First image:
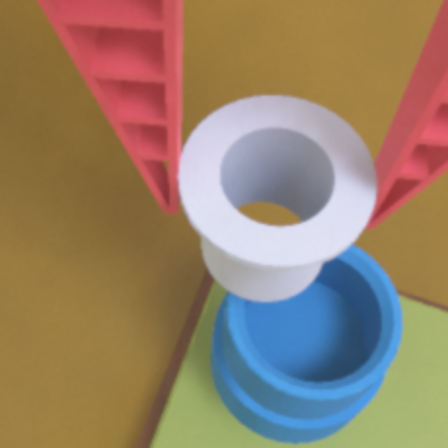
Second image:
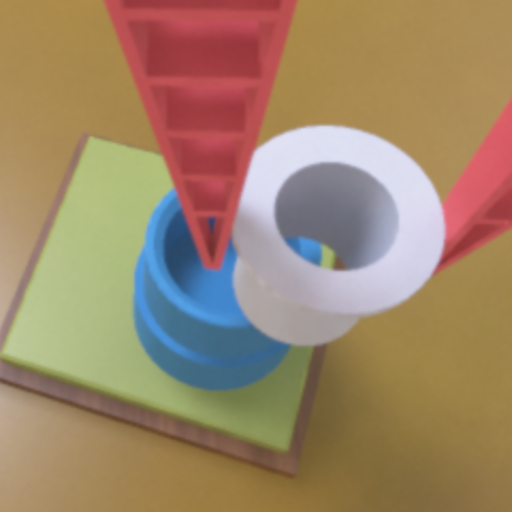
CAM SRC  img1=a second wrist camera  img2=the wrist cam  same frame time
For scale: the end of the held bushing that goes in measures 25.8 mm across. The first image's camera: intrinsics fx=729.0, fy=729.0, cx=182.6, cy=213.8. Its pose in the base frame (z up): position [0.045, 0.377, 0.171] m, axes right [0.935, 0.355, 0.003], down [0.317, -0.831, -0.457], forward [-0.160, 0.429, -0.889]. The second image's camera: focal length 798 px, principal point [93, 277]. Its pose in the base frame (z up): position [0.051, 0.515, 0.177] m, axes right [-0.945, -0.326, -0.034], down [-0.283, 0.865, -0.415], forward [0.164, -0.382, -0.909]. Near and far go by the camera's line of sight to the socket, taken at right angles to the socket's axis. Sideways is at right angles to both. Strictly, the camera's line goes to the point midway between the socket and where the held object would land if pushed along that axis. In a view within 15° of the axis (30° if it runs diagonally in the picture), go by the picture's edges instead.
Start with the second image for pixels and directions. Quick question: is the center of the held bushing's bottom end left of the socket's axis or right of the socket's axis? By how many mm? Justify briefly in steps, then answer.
Bottom at [299, 283], socket at [233, 244]
Gap along the axis ≈ 6.7 mm
Pushed straight in, it lands at [293, 296]
Its miss has a component of 74.5 px right
Scale that way ≈ 4.92 px/mm
Offset = 74.5 / 4.92 = 15.1 mm
Answer: Right, 15.1 mm

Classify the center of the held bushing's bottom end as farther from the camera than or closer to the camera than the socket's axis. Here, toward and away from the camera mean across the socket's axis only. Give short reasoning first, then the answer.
The second image: bottom at [299, 283], socket at [233, 244]
The first image: bottom at [262, 244], socket at [314, 311]
Let g be the gap along the axis, d the offset away from the second image's camera, and s the offset to the right in the second image
s ≈ 15.1 mm
In the second image it looks -4.0 mm out along the axis: 0.47 g + 0.88 d - 0.08 s = -4.0
In the first image it looks 7.8 mm out along the axis: 0.38 g - 0.92 d - 0.06 s = 7.8
Solving: g = 6.6 mm, d = -6.7 mm
Answer: Closer

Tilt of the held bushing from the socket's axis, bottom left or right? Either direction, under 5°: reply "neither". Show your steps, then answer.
Bottom at [299, 283]
20 mm back along its center line: [324, 237]
If it were straight, that would be at [322, 236]
The difference has a component of 1.7 px right
At about 5.94 px/mm, that's 1.7 / 5.94 = 0.3 mm
Its rear end leans asin(0.3 / 20) = 1° that way, so its bottom points left
Answer: neither

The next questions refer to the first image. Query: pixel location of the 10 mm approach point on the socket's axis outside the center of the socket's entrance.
[322, 293]

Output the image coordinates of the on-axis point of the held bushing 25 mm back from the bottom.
[275, 184]

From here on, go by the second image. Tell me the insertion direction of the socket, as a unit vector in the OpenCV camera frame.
[0.03, 0.41, 0.91]

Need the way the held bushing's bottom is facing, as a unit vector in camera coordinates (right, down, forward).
[0.02, 0.41, 0.91]

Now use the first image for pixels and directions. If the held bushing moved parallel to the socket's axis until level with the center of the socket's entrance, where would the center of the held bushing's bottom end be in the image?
[259, 256]

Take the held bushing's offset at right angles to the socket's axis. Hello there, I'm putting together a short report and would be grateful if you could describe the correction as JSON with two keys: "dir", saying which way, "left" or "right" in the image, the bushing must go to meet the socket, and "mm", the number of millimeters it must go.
{"dir": "right", "mm": 14.7}

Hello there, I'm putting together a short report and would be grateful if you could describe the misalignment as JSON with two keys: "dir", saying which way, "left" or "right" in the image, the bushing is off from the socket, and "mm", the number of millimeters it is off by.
{"dir": "left", "mm": 14.7}
